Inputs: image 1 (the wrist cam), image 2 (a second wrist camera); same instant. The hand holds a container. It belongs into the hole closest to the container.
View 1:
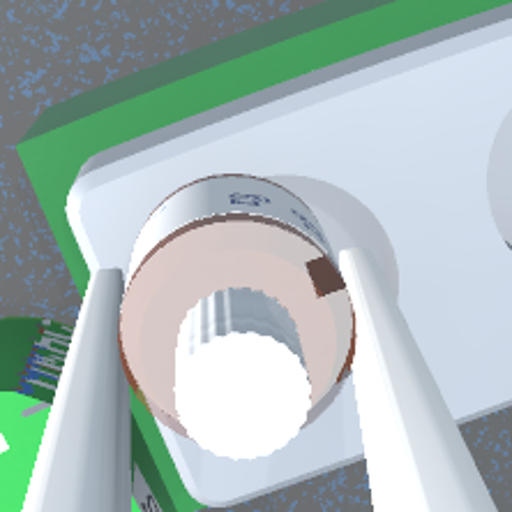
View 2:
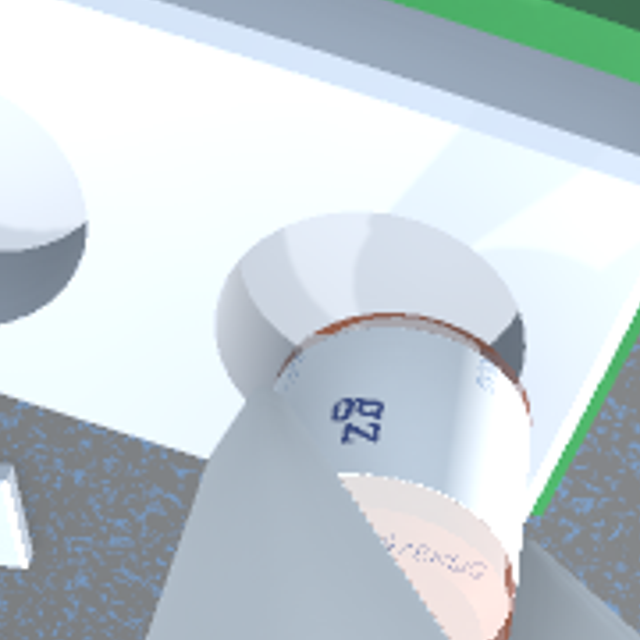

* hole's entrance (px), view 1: [284, 289]
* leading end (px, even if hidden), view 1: [231, 267]
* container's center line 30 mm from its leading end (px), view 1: [239, 363]
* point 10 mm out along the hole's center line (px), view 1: [290, 319]
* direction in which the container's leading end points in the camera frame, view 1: [-0.05, -0.36, 0.93]
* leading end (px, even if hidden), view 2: [403, 399]
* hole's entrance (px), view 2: [368, 341]
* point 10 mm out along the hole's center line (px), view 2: [354, 422]
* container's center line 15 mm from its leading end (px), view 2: [381, 528]
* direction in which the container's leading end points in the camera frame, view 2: [0.23, -0.61, 0.76]
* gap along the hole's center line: 0.3 mm
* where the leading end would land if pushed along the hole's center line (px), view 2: [403, 396]
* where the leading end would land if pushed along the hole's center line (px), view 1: [231, 266]
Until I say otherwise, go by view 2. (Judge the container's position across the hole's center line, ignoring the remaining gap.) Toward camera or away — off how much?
5.2 mm away from the camera.
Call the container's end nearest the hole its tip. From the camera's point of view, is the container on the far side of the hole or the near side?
The far side
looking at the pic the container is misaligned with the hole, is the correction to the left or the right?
to the left
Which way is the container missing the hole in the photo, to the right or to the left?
It's missing it to the right.
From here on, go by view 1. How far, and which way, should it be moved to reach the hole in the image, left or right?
5.3 mm right
